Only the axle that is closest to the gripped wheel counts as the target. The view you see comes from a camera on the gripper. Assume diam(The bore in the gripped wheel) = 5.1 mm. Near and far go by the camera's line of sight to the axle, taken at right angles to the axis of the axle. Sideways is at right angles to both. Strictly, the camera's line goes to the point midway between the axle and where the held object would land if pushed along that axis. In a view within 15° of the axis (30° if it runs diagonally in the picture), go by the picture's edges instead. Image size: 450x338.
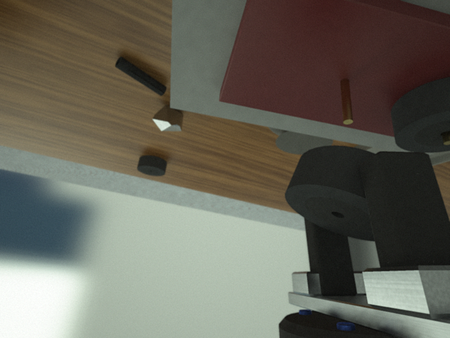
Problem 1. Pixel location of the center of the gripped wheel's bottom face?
(350, 176)

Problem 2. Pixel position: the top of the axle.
(348, 122)

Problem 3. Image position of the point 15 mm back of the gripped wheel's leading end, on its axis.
(340, 207)

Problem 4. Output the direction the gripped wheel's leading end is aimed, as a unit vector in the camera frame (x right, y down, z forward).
[0.45, -0.82, 0.37]

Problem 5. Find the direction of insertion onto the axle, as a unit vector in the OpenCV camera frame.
[0.10, -0.92, 0.38]

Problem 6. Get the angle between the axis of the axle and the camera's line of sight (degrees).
59°

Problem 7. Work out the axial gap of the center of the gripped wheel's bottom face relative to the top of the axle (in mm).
28 mm

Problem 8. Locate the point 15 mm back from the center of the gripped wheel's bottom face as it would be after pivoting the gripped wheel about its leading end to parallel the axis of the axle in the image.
(353, 211)

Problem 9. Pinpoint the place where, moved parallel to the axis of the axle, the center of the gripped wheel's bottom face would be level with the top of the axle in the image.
(345, 120)

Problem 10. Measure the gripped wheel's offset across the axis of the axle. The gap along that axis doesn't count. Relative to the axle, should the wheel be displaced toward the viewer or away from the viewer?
Away from the viewer

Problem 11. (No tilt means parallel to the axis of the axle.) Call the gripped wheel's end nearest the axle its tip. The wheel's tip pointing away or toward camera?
away

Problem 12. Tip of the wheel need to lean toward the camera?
Yes

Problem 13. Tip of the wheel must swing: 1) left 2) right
1

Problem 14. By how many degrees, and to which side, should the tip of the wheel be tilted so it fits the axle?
18° to the left
